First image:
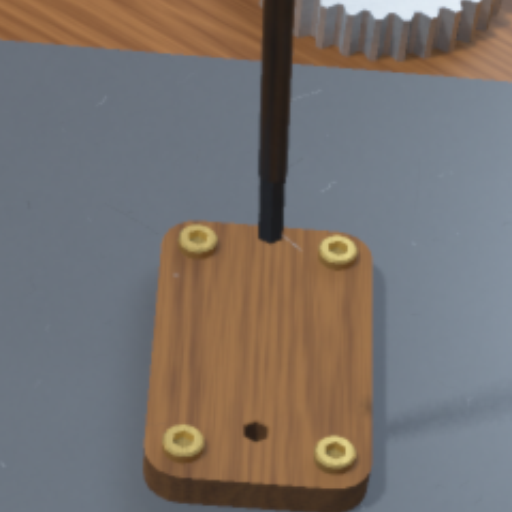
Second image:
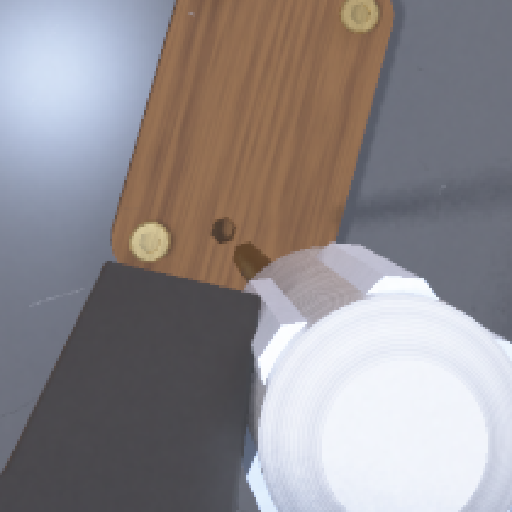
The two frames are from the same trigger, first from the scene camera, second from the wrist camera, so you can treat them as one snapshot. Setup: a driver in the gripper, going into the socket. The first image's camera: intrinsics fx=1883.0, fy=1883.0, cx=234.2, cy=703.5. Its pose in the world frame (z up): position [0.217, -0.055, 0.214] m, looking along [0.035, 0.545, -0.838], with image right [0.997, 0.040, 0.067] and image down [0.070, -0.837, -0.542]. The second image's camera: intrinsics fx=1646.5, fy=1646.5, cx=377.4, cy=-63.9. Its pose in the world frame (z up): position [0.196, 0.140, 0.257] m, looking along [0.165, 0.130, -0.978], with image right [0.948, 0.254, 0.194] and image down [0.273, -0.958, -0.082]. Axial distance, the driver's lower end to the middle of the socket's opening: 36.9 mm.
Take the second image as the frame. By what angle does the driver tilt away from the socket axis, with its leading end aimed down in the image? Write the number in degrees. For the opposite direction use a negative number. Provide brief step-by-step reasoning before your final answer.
Leading end at (246, 255)
50 mm back along its center line: (280, 296)
If it were straight, that would be at (306, 311)
The difference has a component of 15.4 px up in the image
At about 10.56 px/mm, that's 15.4 / 10.56 = 1.5 mm
Its rear end leans asin(1.5 / 50) = 2° that way, so its leading end points down in the image
So: 2
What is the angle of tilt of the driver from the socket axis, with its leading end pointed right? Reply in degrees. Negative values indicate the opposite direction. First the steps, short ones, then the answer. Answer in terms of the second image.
Leading end at (246, 255)
50 mm back along its center line: (280, 296)
If it were straight, that would be at (306, 311)
The difference has a component of 25.6 px left
At about 10.31 px/mm, that's 25.6 / 10.31 = 2.5 mm
Its rear end leans asin(2.5 / 50) = 3° that way, so its leading end points right
So: 3
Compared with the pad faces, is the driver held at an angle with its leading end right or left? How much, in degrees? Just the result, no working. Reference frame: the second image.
left, 1°
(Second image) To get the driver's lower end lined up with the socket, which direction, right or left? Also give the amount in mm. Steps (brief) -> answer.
Leading end at (246, 255), socket at (223, 231)
Gap along the axis ≈ 36.9 mm
Pushed straight in, it lands at (217, 228)
Its miss has a component of 6.7 px left
Scale that way ≈ 6.76 px/mm
Offset = 6.7 / 6.76 = 1.0 mm
So: right, 1.0 mm
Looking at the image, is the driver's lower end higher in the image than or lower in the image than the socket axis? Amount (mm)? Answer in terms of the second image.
higher, 0.4 mm
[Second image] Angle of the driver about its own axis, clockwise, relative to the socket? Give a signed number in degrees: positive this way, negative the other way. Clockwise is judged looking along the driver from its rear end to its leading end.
-2
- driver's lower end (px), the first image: (270, 235)
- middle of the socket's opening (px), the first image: (256, 431)
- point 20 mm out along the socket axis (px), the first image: (267, 331)
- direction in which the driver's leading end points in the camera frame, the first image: [-0.01, 0.56, 0.83]
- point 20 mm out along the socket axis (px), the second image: (238, 244)
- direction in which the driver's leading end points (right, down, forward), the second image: [-0.14, 0.11, 0.98]
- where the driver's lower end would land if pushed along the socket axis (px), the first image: (248, 430)
